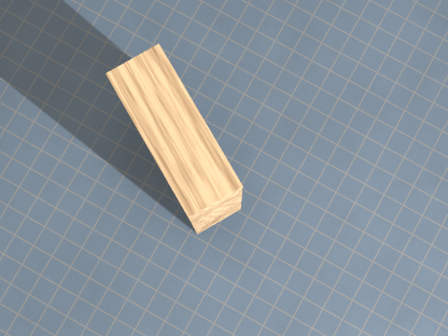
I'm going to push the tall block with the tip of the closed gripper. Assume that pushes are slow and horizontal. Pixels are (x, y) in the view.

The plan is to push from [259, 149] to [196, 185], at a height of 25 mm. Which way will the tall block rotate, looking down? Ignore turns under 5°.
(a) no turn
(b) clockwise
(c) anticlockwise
b
